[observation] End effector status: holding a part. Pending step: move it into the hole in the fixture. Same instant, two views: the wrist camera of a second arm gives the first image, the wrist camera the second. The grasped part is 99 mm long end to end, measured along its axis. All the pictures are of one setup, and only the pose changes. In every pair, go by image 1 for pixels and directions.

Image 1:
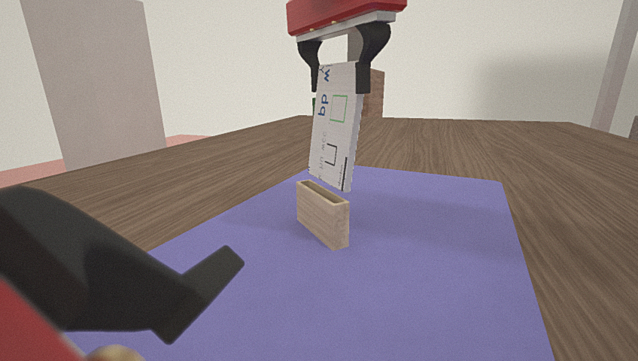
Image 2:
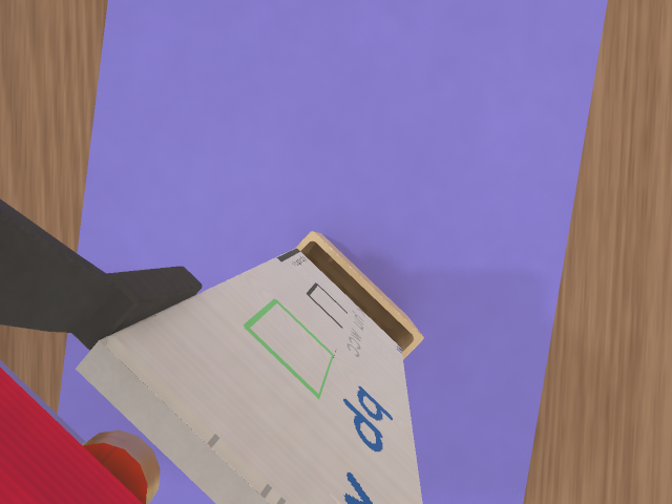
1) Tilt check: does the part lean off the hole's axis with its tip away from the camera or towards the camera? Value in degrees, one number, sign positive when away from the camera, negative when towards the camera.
-4
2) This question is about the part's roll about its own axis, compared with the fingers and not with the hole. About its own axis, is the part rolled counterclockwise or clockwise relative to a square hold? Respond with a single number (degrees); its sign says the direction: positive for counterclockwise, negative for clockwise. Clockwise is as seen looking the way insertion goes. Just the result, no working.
0
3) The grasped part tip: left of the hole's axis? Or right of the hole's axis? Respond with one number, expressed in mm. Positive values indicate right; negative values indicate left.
+6.0
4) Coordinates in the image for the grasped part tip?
[326, 181]
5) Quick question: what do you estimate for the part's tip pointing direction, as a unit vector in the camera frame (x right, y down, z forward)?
[-0.11, 0.96, 0.24]
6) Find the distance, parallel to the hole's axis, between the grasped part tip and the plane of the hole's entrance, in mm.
8.5 mm

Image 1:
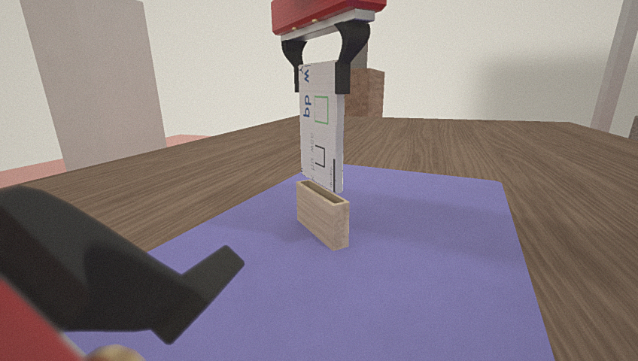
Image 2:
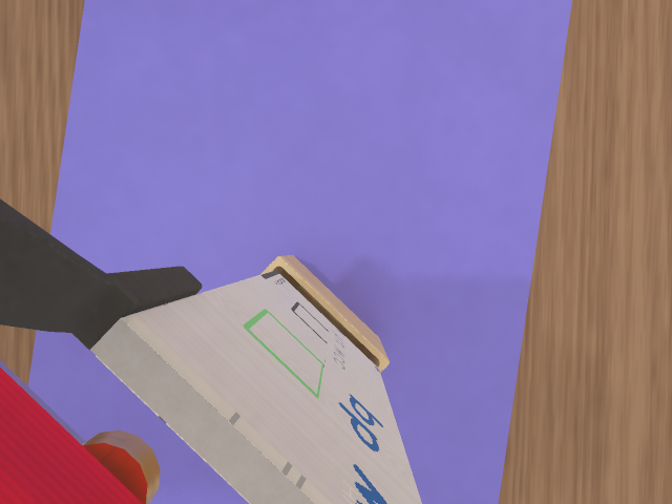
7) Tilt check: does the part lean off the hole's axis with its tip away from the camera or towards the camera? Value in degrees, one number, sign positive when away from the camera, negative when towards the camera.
0
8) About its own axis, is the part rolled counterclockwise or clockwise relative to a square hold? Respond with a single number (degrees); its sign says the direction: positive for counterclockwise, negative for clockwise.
0
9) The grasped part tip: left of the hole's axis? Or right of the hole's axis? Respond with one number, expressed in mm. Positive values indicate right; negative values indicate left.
0.0
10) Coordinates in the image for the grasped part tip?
[320, 182]
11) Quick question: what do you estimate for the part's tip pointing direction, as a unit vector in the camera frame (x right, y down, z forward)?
[0.01, 0.95, 0.31]
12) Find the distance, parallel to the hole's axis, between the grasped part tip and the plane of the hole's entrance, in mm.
7.8 mm

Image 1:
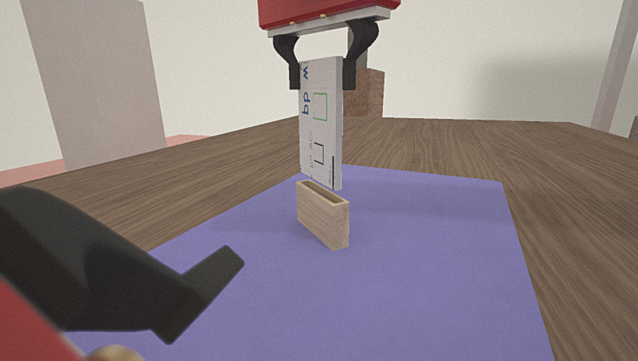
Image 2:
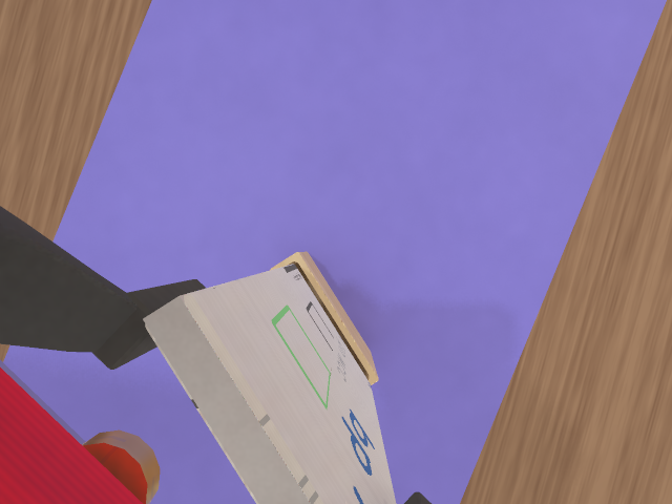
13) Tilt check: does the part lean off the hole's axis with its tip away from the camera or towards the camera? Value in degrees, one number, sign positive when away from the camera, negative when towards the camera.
0
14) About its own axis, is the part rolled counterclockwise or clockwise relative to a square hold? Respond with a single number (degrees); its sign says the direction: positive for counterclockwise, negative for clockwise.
-14
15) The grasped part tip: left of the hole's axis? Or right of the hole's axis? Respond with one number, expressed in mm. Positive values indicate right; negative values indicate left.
-1.0
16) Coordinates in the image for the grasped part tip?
[319, 180]
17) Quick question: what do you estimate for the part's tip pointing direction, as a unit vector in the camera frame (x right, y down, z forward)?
[0.01, 0.95, 0.31]
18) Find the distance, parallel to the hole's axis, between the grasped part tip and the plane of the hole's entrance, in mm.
10.3 mm

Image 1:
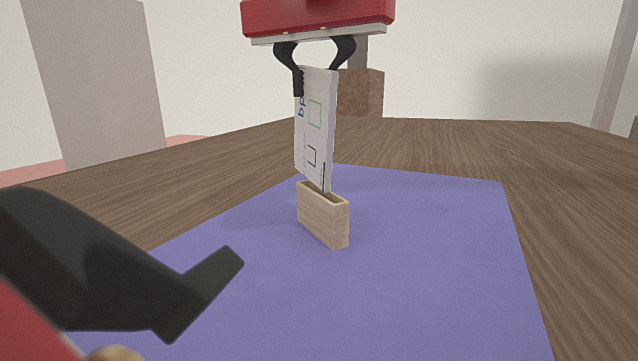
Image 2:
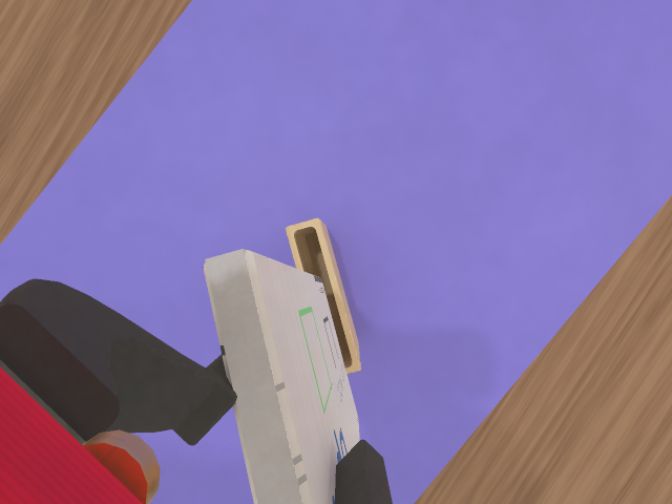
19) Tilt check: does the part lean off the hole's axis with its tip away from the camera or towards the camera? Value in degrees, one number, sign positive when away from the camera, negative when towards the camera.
+7
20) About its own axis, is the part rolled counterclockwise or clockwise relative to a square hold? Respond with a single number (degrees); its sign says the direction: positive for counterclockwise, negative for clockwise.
-31
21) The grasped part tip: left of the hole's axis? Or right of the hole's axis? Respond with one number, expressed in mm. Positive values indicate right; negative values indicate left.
-8.4
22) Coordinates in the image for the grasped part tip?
[311, 178]
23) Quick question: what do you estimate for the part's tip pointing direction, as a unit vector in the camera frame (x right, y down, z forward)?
[-0.04, 0.91, 0.42]
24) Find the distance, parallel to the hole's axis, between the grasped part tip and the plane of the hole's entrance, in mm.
5.4 mm

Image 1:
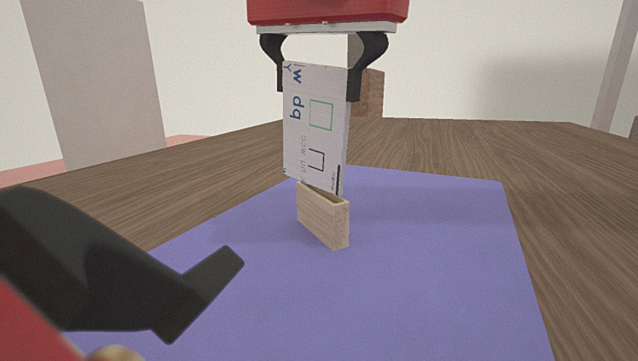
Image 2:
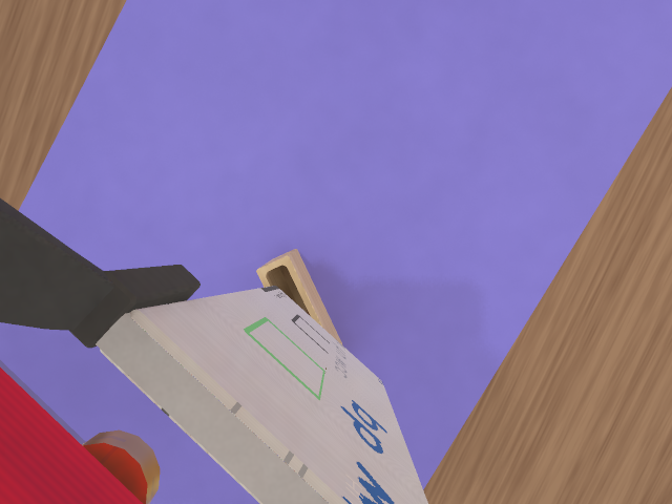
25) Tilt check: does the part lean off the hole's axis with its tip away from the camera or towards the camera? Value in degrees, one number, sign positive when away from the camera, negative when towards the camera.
+9
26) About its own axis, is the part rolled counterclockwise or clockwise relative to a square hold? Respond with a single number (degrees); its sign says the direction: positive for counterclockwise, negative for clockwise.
+2
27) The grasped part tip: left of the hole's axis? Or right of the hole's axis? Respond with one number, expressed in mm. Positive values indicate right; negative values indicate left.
-7.7
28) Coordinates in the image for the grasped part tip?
[311, 183]
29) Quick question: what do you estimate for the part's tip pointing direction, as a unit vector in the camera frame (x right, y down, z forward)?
[-0.04, 0.89, 0.45]
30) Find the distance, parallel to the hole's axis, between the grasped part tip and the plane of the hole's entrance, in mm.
6.9 mm
